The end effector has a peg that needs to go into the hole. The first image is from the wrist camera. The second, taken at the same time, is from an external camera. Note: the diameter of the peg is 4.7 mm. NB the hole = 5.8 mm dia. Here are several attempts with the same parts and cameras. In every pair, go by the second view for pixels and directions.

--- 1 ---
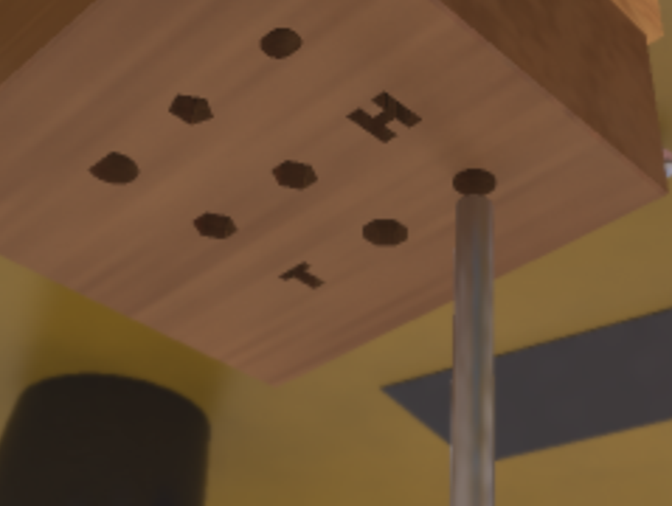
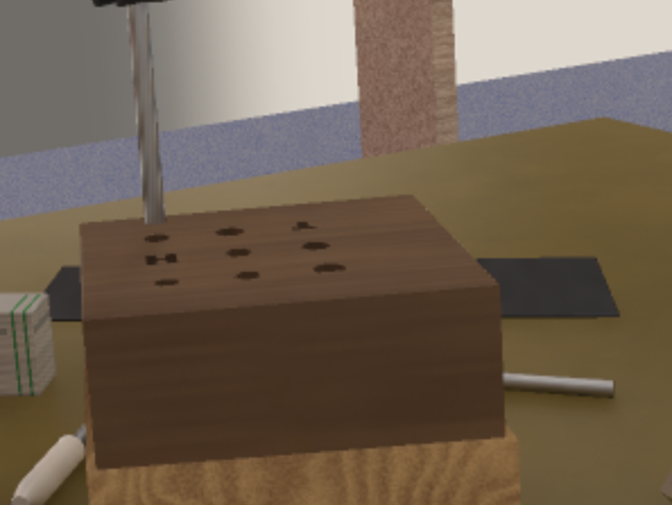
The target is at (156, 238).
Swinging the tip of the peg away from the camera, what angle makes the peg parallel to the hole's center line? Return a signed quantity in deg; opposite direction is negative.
0
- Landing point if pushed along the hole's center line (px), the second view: (156, 238)
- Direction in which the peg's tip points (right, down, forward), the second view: [0.10, 0.98, 0.18]

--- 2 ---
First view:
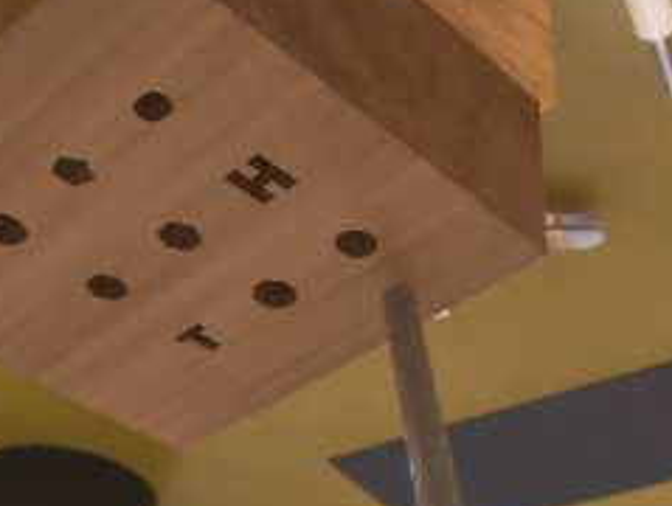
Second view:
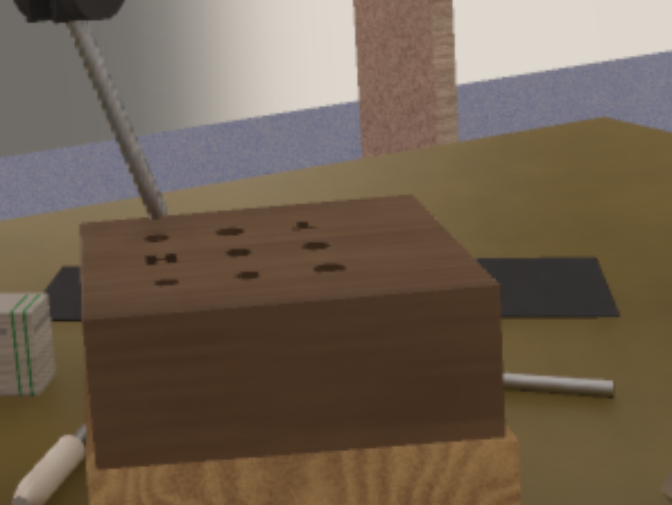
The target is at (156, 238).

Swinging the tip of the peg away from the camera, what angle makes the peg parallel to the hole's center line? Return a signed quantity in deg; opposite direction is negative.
-5
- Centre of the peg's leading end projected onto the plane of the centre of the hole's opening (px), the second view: (160, 226)
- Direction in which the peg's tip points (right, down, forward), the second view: [0.40, 0.89, 0.22]
